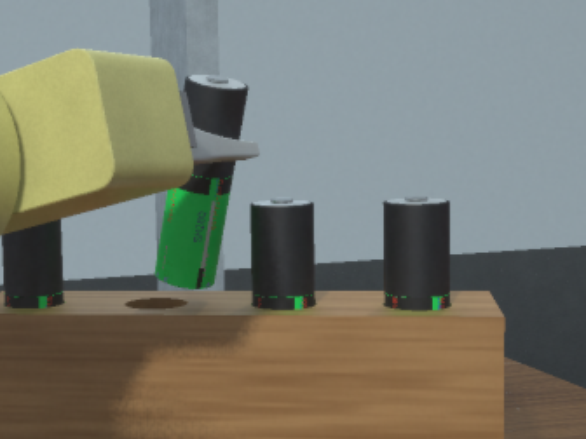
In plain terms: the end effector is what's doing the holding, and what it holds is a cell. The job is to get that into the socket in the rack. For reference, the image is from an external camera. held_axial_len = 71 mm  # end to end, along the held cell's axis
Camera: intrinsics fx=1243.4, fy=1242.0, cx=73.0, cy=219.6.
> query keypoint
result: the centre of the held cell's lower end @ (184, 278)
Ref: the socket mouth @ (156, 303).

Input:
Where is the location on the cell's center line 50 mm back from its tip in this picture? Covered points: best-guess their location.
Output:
(207, 139)
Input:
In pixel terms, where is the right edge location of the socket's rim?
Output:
(187, 302)
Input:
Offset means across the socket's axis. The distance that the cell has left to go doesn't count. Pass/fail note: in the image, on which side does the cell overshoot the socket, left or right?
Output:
Right
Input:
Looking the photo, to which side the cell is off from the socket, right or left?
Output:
Right
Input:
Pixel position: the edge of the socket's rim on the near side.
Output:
(155, 309)
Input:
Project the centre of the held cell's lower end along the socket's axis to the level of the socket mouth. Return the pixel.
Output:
(184, 300)
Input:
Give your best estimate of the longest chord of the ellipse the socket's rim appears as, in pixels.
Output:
63 px
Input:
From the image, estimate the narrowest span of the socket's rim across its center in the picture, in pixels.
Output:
11 px
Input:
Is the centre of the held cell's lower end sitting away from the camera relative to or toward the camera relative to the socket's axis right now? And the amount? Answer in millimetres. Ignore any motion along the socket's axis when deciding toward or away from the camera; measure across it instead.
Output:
Hard to tell from this view: somewhere between 4 mm toward and 10 mm away. A closer look or another angle would help.
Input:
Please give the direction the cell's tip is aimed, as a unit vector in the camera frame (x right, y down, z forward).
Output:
[-0.13, 0.94, 0.31]
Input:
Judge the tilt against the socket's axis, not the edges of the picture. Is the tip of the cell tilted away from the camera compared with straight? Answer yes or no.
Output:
yes
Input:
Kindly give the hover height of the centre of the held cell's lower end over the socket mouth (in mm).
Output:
8 mm
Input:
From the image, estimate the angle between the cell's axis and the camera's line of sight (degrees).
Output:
70 degrees
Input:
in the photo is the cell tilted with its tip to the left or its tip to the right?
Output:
left
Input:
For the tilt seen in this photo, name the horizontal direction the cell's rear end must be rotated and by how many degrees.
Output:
Left, 10°
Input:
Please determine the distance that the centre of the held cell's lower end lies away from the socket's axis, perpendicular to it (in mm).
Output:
11 mm
